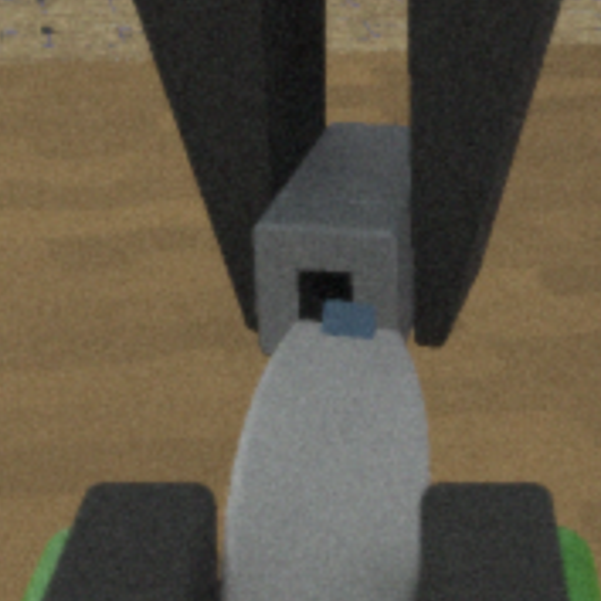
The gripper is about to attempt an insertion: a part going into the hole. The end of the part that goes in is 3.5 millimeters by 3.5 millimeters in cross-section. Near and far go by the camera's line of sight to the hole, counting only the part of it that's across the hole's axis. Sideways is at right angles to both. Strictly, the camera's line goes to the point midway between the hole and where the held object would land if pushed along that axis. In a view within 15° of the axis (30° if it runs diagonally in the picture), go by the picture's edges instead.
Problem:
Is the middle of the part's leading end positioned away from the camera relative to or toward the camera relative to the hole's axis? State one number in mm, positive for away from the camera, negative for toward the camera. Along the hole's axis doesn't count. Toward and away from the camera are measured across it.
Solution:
-1.3
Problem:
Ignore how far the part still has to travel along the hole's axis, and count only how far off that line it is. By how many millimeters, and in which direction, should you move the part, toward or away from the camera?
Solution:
1.3 mm away from the camera
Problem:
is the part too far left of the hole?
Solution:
no
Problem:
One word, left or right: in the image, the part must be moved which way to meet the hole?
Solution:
left
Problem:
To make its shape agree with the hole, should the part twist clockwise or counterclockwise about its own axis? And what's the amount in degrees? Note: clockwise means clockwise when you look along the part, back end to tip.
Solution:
counterclockwise, 7°
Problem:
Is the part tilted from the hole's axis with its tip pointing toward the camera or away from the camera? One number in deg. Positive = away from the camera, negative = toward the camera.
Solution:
11
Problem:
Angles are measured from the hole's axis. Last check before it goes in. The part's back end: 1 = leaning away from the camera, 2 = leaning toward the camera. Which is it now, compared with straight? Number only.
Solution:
2
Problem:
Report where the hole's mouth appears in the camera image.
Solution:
(325, 296)
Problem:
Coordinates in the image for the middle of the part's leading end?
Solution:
(348, 325)
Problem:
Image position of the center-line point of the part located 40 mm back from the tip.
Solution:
(323, 560)
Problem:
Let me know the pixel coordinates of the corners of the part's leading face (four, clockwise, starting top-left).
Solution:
(325, 298), (376, 304), (370, 352), (320, 347)
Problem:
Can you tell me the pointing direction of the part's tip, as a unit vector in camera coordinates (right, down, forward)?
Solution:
[0.00, -0.33, 0.95]
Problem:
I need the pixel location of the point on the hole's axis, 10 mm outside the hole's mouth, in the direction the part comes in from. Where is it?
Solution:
(291, 354)
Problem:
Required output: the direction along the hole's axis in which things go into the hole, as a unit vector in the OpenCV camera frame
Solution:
[0.19, -0.43, 0.88]
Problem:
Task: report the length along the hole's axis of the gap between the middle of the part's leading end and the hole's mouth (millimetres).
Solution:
4.7 mm
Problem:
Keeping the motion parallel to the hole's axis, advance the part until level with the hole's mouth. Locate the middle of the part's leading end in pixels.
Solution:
(362, 299)
